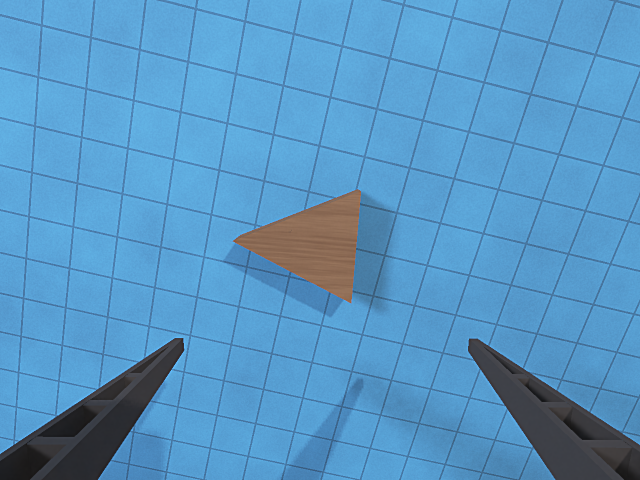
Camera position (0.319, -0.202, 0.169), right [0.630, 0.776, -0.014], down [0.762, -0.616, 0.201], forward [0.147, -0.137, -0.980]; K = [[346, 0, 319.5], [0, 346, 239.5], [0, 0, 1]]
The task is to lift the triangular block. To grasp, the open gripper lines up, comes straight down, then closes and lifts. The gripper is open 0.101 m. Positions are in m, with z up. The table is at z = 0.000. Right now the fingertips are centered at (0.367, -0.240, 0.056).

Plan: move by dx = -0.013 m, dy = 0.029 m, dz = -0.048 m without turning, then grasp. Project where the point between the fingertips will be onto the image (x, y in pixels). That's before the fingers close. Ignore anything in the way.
(355, 238)

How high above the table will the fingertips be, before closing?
0.008 m

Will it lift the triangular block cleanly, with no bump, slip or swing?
No.

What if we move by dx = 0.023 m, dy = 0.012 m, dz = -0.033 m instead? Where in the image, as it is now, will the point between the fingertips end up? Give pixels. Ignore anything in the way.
(377, 328)

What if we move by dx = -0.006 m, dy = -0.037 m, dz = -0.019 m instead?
(248, 362)

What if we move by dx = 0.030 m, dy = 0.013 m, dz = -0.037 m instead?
(387, 335)
